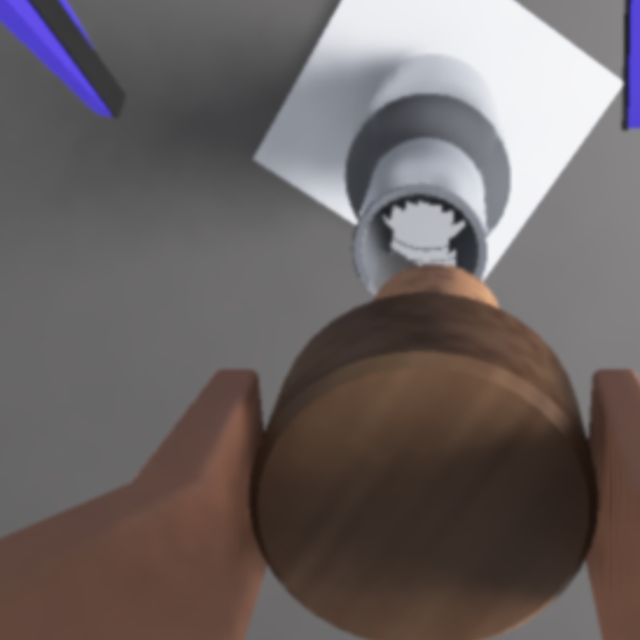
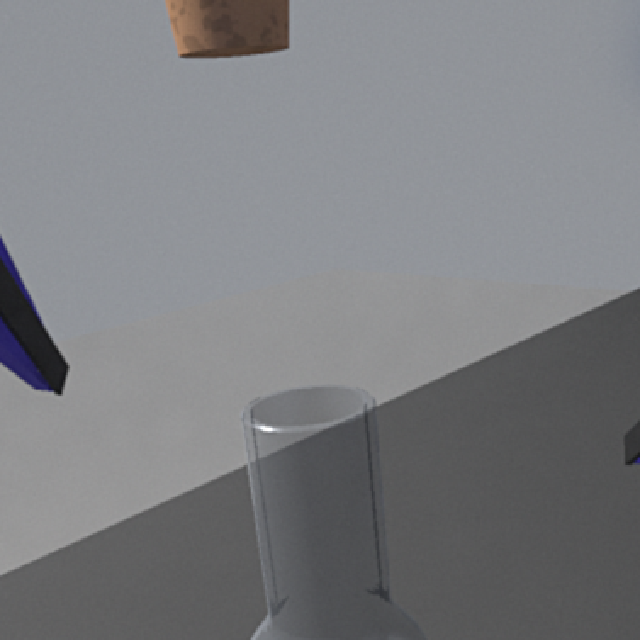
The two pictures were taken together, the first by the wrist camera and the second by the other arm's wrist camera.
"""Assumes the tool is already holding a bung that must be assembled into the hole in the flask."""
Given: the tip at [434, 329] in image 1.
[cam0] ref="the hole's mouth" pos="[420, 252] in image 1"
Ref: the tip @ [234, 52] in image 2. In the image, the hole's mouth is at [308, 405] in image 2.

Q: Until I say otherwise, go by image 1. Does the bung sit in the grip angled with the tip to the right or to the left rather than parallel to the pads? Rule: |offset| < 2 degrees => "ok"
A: ok

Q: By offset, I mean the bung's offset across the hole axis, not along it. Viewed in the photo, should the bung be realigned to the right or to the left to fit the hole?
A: Left

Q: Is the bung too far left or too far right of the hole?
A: right

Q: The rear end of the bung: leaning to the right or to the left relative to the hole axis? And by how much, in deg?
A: 0 degrees

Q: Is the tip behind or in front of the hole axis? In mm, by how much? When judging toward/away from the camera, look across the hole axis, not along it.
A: In front, 9.8 mm
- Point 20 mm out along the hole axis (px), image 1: [416, 287]
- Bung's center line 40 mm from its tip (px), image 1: [425, 492]
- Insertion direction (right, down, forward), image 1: [0.00, -0.46, 0.89]
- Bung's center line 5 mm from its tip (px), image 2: [230, 17]
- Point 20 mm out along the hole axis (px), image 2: [296, 304]
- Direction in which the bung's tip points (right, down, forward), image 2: [0.09, 0.94, 0.33]
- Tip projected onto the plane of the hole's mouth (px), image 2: [280, 423]
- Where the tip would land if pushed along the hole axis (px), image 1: [441, 203]
